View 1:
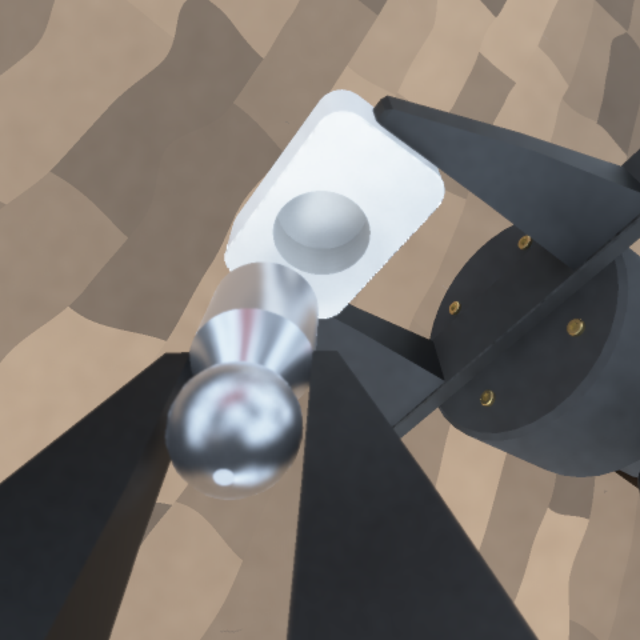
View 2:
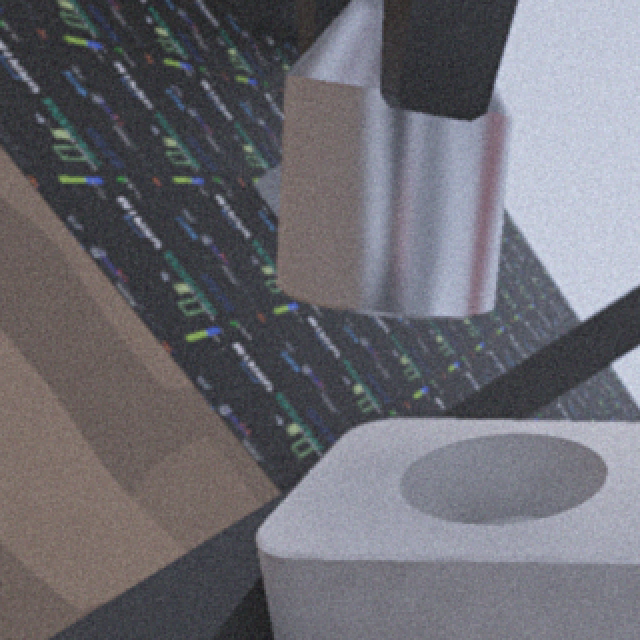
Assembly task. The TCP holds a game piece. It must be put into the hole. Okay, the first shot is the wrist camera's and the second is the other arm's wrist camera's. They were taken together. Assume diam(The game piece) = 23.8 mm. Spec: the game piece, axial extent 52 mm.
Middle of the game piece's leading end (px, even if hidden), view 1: (266, 309)
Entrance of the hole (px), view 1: (321, 234)
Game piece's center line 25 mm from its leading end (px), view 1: (250, 371)
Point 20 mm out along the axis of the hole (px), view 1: (320, 281)
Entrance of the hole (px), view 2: (506, 473)
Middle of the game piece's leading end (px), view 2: (389, 297)
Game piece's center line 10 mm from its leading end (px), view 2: (395, 211)
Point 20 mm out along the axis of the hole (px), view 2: (496, 312)
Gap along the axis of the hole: 20 mm
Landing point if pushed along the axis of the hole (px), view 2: (406, 452)
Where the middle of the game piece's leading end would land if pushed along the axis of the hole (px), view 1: (273, 260)

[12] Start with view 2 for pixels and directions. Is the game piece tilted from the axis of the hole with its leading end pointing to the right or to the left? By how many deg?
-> 10° left

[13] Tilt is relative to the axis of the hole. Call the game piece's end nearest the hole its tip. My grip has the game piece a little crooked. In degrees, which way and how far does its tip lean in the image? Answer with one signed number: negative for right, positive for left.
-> 10°

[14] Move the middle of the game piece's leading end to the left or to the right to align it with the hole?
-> Right

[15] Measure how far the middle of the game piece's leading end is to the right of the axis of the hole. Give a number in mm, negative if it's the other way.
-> -12

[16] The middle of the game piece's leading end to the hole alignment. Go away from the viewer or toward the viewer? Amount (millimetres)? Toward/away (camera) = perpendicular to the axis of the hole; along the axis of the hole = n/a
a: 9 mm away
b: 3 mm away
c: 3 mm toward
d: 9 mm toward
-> d

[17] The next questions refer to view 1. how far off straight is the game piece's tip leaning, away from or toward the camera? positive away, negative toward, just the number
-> +10°

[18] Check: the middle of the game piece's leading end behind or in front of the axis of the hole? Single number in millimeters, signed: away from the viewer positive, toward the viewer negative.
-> 9

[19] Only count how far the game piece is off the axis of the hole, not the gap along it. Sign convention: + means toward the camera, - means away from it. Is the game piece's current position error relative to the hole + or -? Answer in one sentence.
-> The error is -.
